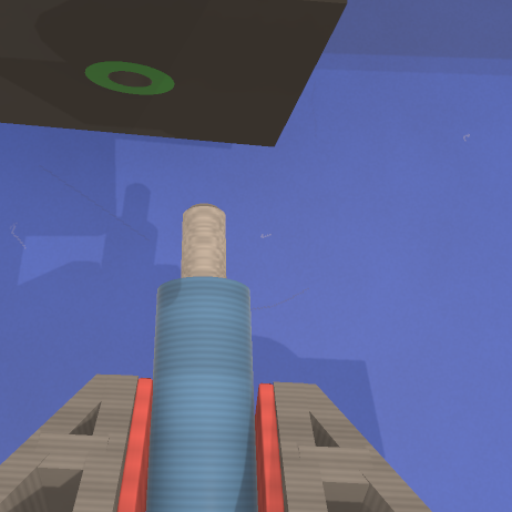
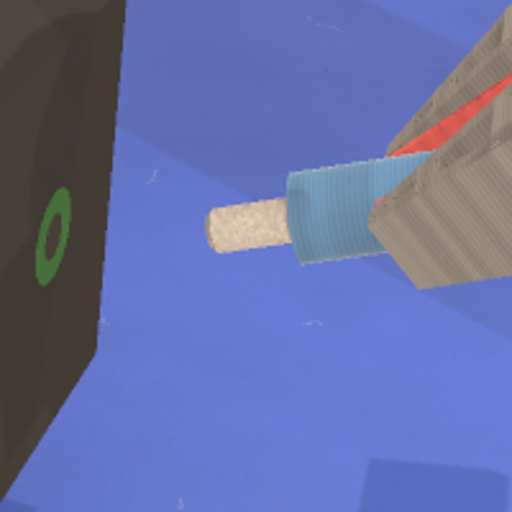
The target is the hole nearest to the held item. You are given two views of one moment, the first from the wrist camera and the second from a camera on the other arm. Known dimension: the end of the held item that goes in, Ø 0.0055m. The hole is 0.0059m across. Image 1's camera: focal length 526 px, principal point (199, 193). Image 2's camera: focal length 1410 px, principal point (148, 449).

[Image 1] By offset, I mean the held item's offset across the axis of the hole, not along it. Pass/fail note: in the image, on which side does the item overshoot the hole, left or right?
Right

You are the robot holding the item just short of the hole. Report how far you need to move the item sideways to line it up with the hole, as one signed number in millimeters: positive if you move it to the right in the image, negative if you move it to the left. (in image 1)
-11.5 mm

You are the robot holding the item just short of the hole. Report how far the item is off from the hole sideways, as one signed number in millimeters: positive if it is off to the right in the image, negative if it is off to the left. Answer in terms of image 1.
+11.5 mm

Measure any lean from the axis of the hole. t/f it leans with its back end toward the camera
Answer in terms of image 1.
true

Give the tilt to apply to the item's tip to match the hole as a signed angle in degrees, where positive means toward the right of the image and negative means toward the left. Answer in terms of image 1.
+3°

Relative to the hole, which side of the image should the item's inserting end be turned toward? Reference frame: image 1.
Right

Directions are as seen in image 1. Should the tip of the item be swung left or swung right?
It should be swung right.
